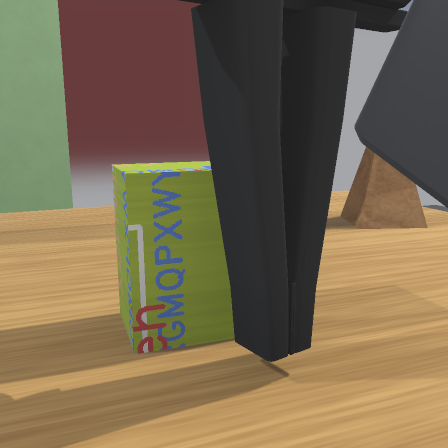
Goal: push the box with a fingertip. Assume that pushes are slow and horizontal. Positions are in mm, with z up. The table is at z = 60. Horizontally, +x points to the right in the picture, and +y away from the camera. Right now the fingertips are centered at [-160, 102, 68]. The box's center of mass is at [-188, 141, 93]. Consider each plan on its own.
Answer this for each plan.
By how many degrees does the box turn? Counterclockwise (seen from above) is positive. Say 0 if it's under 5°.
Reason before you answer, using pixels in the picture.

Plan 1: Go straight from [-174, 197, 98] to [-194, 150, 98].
Center of mass: [196, 246]
Path: [228, 210] to [182, 230]
Looking along the push, its line passes 9 mm right of the center of mass.
Pushing on the right turns it counterclockwise.
Answer: 17

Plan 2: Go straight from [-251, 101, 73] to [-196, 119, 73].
Center of mass: [196, 246]
Path: [4, 336] to [173, 313]
Looking along the push, its line passes 18 mm right of the center of mass.
Pushing on the right turns it counterclockwise.
Answer: 28

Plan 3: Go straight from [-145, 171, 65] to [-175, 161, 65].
Center of mass: [196, 246]
Path: [290, 287] to [227, 295]
Looking along the push, its line passes 14 mm right of the center of mass.
Pushing on the right turns it counterclockwise.
Answer: 22

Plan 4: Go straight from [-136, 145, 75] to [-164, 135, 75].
Center of mass: [196, 246]
Path: [319, 284] to [255, 292]
Looking along the push, its line passes 14 mm left of the center of mass.
Pushing on the left turns it clockwise.
Answer: -16

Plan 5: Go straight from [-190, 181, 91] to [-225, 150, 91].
Center of mass: [196, 246]
Path: [196, 231] to [111, 248]
Looking along the push, its line passes 31 mm right of the center of mass.
Pushing on the right turns it counterclockwise.
Answer: 16
